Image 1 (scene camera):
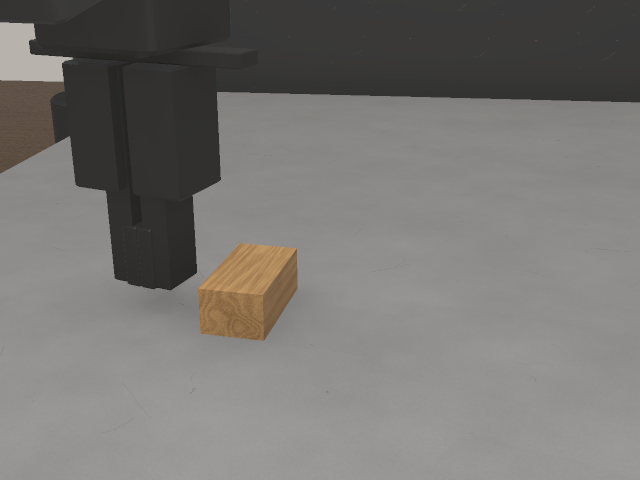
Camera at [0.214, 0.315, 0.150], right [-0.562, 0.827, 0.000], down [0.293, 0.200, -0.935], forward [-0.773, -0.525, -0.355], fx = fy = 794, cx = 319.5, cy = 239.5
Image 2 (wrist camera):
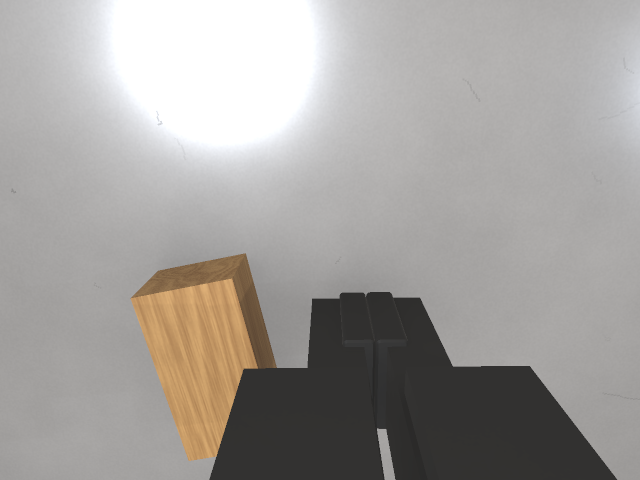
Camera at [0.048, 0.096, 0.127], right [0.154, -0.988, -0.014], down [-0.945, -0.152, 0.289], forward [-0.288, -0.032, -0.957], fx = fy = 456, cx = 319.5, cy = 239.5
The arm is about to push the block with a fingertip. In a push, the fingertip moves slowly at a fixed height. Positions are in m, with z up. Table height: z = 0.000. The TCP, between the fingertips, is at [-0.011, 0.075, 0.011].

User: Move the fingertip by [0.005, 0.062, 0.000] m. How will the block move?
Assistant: It slides, and turns counterclockwise by about 55° (seen from above).

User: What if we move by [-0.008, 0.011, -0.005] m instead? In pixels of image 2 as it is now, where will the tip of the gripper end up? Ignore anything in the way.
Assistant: [323, 340]

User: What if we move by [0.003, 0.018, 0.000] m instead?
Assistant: [304, 310]

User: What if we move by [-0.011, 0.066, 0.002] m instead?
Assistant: [124, 333]
